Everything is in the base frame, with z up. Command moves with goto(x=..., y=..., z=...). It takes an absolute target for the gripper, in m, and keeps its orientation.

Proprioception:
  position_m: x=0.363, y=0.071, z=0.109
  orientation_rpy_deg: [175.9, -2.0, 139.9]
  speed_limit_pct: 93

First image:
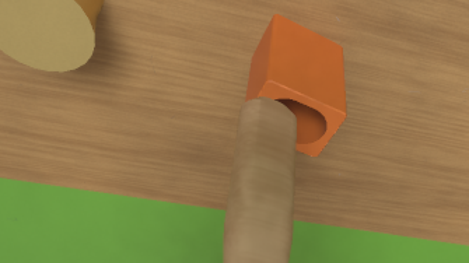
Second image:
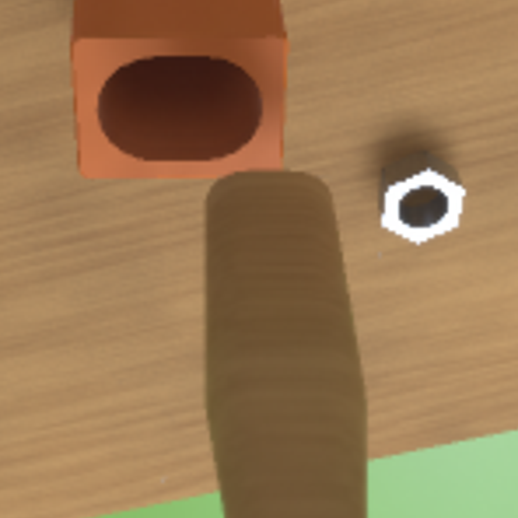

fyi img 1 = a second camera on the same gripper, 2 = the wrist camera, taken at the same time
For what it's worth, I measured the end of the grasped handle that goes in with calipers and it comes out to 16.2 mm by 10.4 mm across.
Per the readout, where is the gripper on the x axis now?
0.363
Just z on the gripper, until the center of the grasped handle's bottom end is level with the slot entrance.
goto(x=0.363, y=0.071, z=0.101)
